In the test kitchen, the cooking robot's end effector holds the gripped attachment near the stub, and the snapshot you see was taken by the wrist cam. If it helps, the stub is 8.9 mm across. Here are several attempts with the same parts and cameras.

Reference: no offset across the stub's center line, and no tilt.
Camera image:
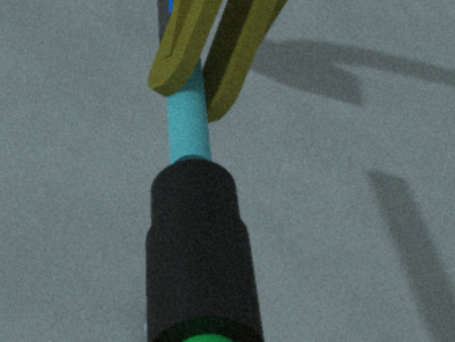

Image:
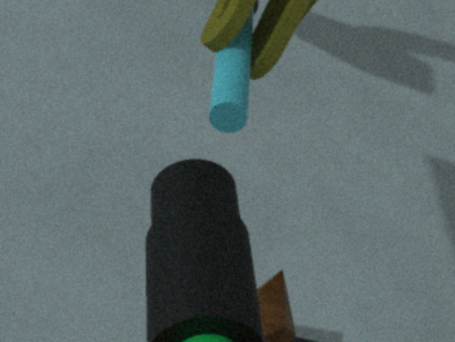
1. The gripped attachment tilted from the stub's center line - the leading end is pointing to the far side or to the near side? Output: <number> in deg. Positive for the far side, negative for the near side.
1
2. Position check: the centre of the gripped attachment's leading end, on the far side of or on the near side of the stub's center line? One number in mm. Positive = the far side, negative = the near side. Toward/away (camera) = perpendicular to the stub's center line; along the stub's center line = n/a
-2.9
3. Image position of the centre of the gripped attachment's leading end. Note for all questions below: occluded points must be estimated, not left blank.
(193, 191)
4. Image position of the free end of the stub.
(228, 117)

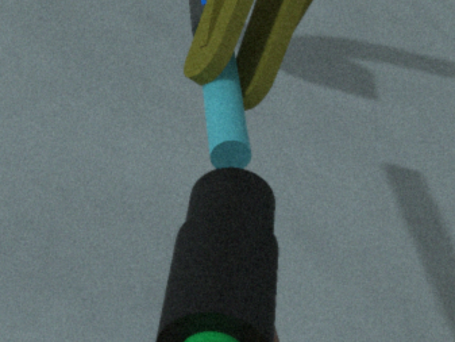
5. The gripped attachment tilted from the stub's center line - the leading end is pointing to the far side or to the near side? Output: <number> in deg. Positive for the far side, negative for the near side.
5
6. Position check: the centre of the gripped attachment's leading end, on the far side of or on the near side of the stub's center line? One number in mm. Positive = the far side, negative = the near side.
2.0
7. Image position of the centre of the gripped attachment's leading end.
(232, 201)
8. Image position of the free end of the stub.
(230, 156)

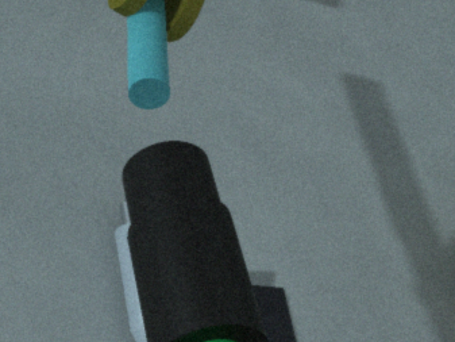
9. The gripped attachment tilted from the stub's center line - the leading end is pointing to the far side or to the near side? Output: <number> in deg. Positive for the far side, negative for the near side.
-2
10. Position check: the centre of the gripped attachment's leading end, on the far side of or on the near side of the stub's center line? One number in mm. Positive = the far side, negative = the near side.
1.6
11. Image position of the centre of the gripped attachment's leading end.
(165, 170)
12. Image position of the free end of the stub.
(149, 94)
